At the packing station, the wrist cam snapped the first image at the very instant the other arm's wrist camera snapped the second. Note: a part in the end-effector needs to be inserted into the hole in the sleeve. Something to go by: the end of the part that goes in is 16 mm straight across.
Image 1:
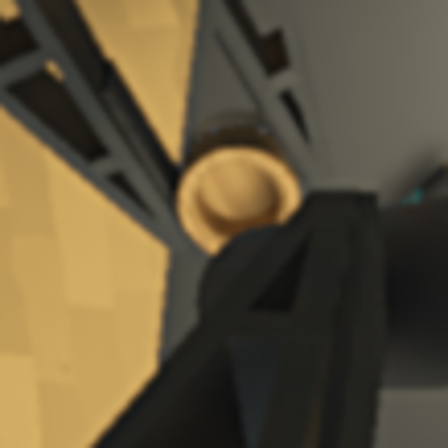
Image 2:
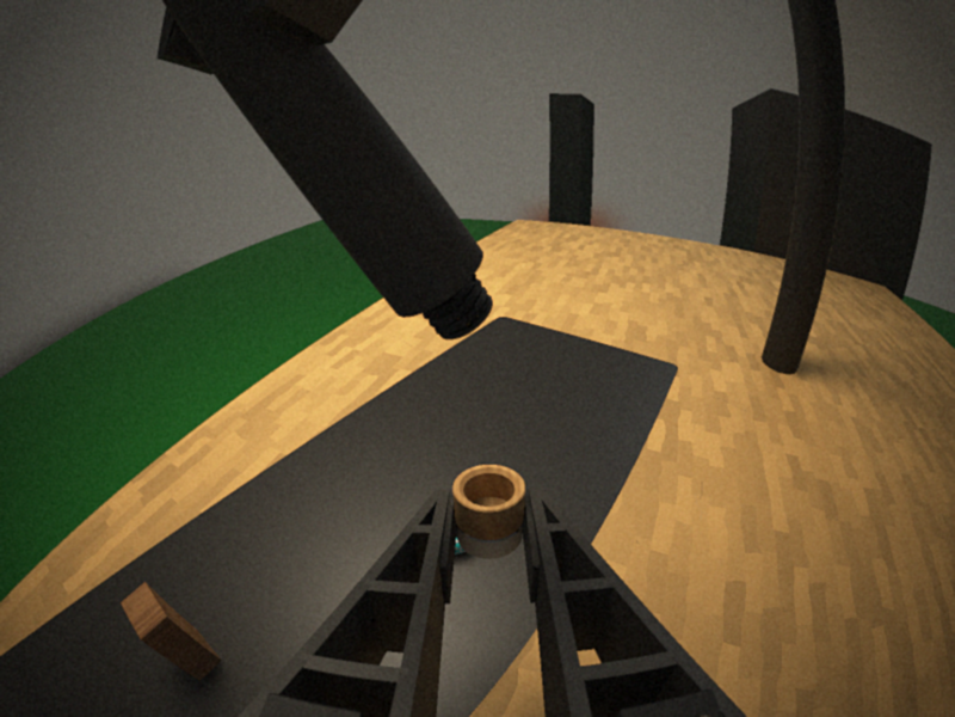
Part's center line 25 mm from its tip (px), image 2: (404, 236)
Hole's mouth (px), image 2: (489, 485)
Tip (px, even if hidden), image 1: (250, 309)
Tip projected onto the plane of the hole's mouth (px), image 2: (473, 495)
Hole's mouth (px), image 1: (238, 205)
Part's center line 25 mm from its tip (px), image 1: (309, 305)

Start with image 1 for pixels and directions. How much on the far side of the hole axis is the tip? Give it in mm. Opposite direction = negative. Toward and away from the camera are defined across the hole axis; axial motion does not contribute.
-6.5

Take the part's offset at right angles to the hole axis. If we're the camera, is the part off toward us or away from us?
toward us
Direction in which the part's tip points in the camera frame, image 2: [0.52, 0.66, 0.54]
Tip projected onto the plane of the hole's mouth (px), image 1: (249, 173)
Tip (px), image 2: (466, 318)

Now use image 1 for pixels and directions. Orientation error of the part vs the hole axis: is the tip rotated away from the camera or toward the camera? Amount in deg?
29 degrees away
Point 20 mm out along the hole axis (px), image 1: (238, 248)
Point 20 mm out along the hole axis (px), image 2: (488, 433)

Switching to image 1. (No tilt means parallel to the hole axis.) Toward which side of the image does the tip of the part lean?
Left

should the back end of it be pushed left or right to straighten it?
left

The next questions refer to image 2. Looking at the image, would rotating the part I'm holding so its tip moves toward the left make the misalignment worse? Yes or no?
No

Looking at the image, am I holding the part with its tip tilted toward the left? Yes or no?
No
